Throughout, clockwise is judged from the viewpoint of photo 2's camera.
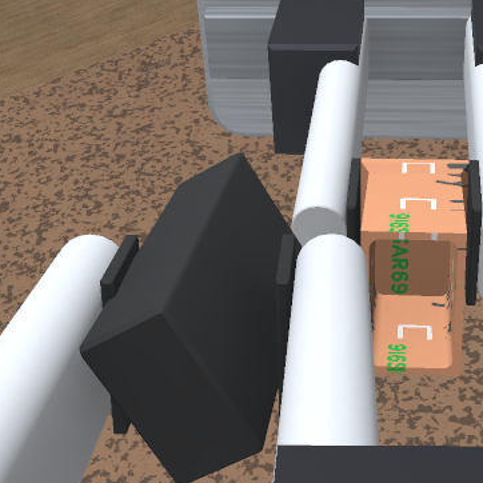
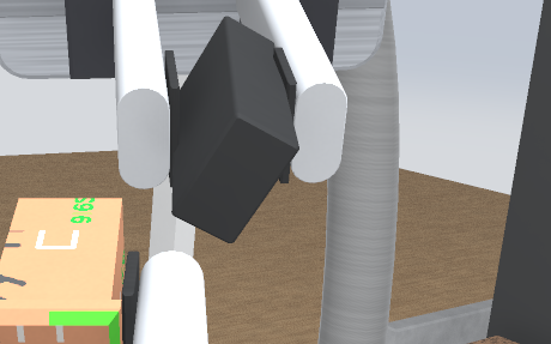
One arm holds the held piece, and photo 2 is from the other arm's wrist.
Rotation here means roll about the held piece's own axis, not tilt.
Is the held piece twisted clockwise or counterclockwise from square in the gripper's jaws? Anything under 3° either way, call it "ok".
clockwise
